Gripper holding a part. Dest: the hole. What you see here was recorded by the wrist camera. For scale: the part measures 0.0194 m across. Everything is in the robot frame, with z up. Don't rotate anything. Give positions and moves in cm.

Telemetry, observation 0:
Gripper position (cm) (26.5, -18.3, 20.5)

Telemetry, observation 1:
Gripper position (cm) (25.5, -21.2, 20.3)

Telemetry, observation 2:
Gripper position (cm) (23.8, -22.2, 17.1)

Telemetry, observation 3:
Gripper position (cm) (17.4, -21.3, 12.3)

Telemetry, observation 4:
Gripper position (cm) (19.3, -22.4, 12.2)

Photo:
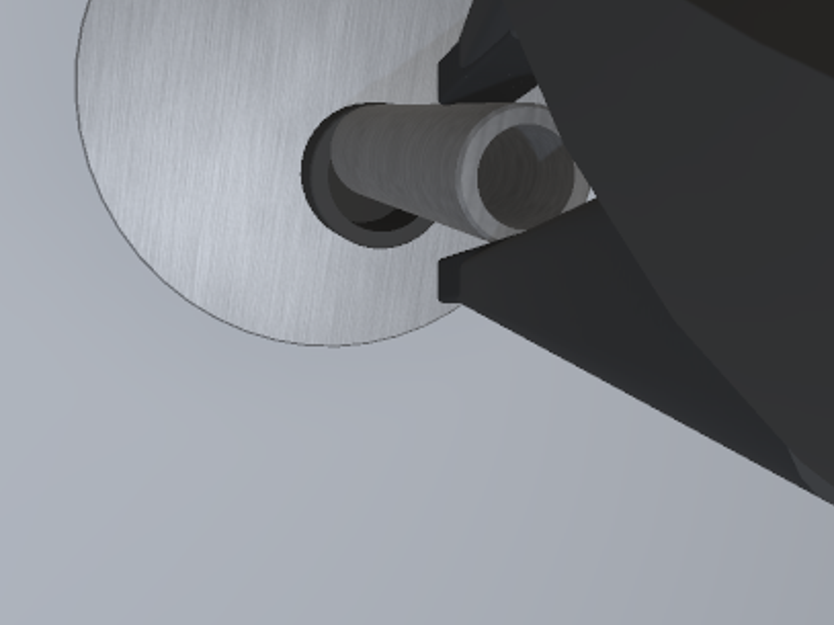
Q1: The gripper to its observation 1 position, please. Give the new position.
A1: (25.5, -21.2, 20.3)
